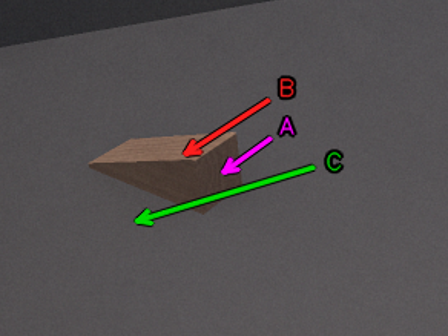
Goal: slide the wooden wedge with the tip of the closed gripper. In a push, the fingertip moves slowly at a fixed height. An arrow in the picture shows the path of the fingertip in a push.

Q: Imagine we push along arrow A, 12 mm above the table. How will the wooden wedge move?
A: It slides, and turns clockwise by about 15° (seen from above).
